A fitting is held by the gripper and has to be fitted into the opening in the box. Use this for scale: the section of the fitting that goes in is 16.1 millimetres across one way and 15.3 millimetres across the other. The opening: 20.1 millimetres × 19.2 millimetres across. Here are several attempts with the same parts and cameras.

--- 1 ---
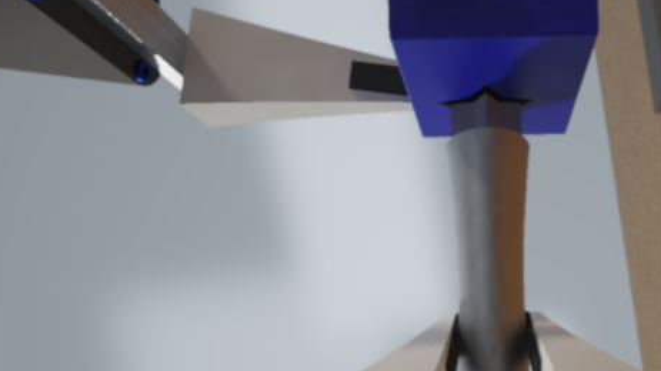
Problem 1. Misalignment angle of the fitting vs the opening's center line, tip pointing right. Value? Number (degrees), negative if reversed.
0

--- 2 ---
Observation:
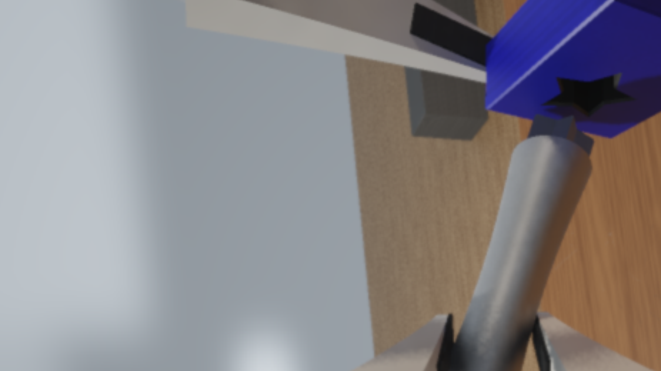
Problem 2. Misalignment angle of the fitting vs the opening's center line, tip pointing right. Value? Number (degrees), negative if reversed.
+16

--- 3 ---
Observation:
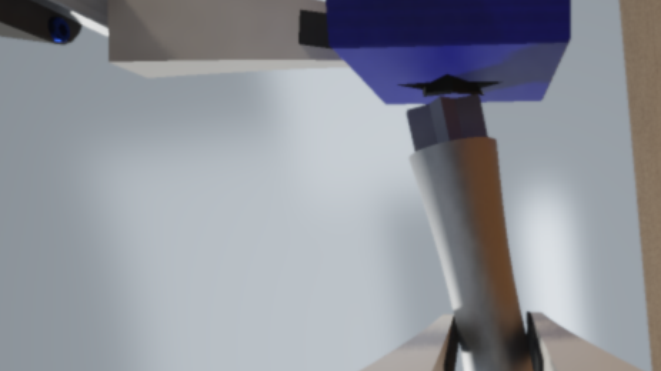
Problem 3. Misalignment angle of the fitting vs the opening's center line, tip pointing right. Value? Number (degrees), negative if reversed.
-10

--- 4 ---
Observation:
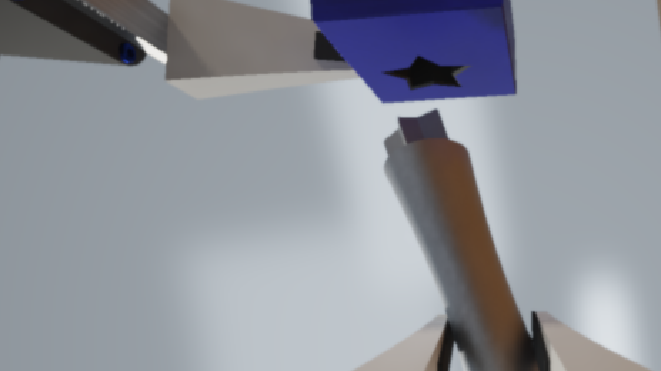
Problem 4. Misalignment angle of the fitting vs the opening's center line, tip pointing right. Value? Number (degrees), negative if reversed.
-17

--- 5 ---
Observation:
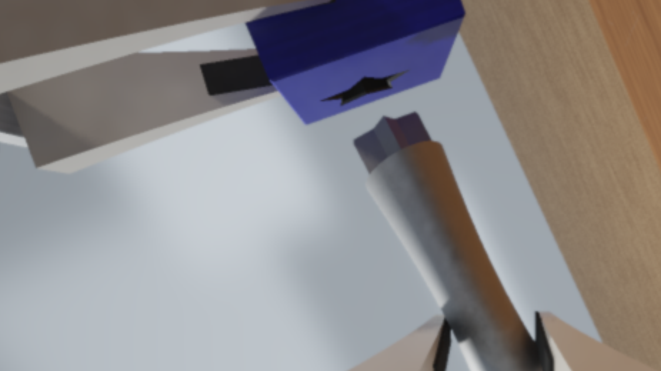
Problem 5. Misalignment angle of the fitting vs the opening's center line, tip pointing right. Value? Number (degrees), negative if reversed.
-6
